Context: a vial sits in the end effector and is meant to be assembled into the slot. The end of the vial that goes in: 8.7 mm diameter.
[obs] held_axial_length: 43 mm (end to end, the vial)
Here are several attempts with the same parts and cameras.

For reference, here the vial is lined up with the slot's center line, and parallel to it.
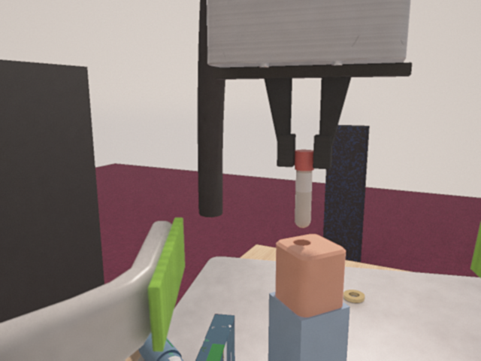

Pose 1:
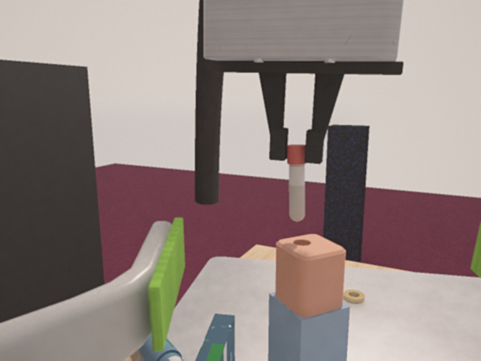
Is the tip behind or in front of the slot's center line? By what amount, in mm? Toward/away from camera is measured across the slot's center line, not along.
Behind, 3.5 mm

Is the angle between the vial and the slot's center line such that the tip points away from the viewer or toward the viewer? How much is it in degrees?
Toward, 1.9 degrees

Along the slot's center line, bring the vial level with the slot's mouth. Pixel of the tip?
(296, 239)

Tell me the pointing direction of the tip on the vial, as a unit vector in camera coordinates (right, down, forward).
[0.03, 0.99, 0.17]
